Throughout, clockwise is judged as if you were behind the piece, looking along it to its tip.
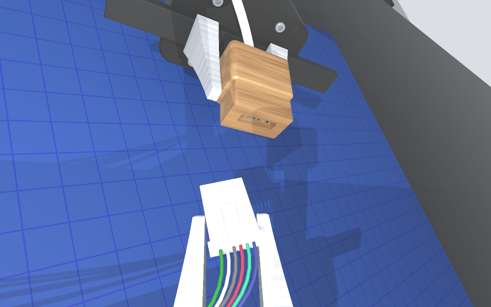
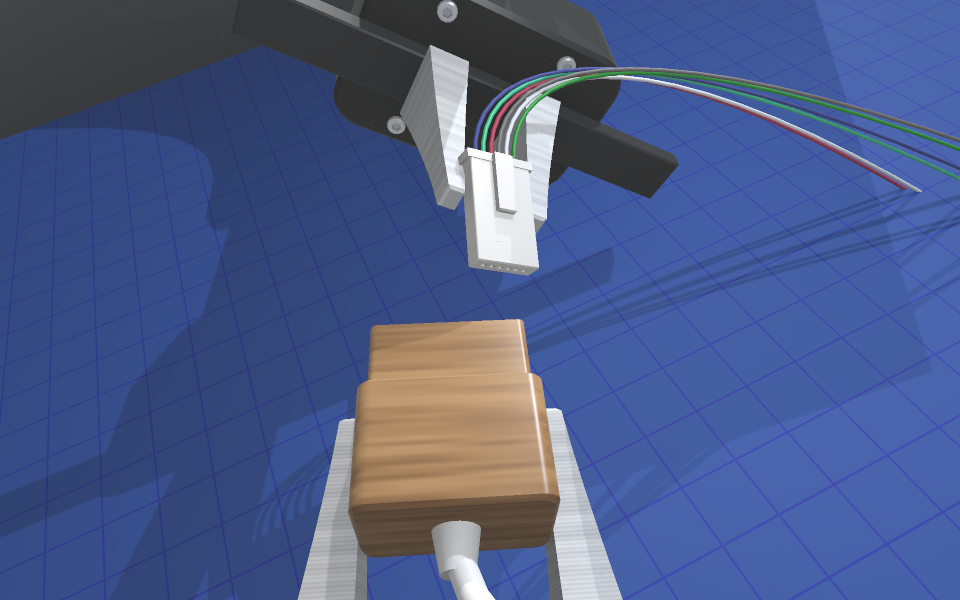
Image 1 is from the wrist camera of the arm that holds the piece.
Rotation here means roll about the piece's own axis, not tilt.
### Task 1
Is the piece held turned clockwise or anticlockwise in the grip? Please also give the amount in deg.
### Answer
3 deg anticlockwise
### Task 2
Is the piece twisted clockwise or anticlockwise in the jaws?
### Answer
Anticlockwise
